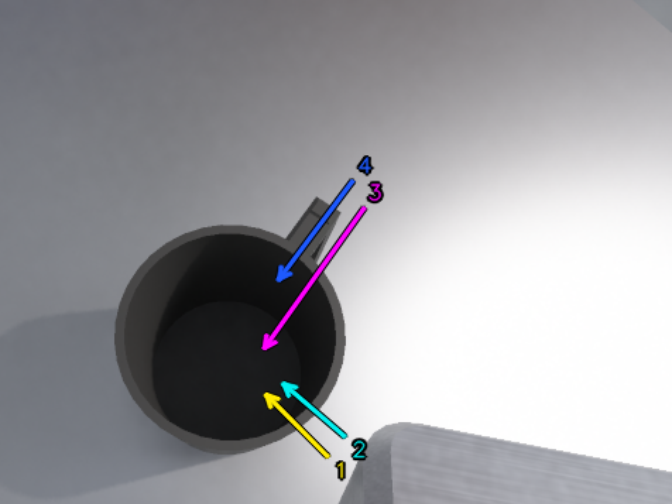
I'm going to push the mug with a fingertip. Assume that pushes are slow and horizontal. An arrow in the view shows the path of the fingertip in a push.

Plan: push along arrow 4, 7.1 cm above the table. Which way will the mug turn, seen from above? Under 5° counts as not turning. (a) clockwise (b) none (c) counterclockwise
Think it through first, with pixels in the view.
The push goes from (352, 181) to (279, 279).
In the view, it goes mostly down.
The center of mass is at (235, 349). Projected to the push's height, it's at (237, 335).
The push's line passes through the center of mass.
Pushing down, through the center of mass, slides it with almost no turn.
Answer: b
